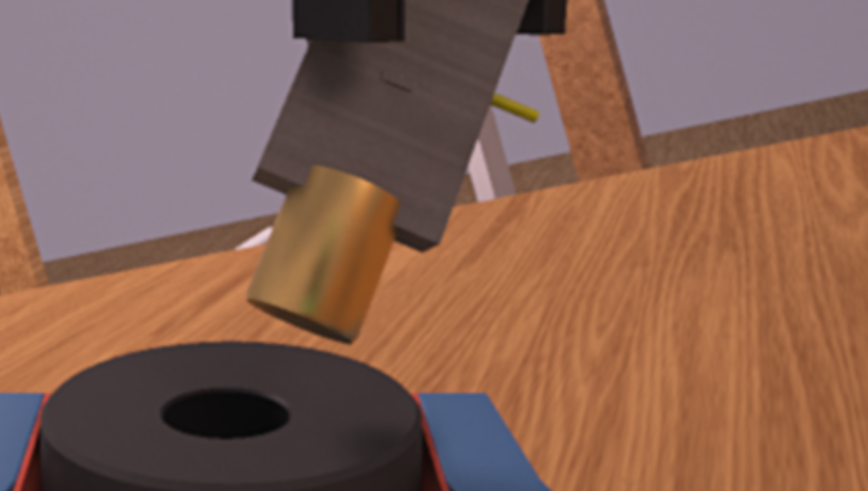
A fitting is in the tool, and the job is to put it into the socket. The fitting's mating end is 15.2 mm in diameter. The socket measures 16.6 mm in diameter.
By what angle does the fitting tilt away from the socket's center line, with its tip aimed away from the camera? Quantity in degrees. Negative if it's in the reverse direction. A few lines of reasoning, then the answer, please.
If it were straight, the fitting would be seen about 72° from end-on
It's seen about 96° from end-on
Its rear end leans 96 - 72 = 24° away from the camera, so its tip points toward the camera
So: -24
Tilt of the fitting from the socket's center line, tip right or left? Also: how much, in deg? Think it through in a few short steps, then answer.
Tip at (299, 321)
30 mm back along its center line: (381, 111)
If it were straight, that would be at (300, 85)
The difference has a component of 87.3 px right
At about 7.8 px/mm, that's 87.3 / 7.8 = 11.2 mm
Its rear end leans asin(11.2 / 30) = 22° that way, so its tip points left
So: Left, 22°
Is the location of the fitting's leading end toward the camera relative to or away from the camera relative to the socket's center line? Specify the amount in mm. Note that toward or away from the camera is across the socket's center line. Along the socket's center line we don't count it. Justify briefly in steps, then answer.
Tip at (299, 321), socket at (226, 411)
Gap along the axis ≈ 13.1 mm
Pushed straight in, it lands at (298, 421)
Its miss has a component of 9.3 px toward the camera
Scale that way ≈ 3.07 px/mm
Offset = 9.3 / 3.07 = 3.0 mm
So: Toward, 3.0 mm
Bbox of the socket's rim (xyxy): [163, 388, 289, 437]
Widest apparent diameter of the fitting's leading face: 115 px
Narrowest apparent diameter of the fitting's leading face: 13 px
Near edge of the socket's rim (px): (224, 437)
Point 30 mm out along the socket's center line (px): (226, 184)
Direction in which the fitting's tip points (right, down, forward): [-0.38, 0.88, -0.27]
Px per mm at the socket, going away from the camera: 3.0
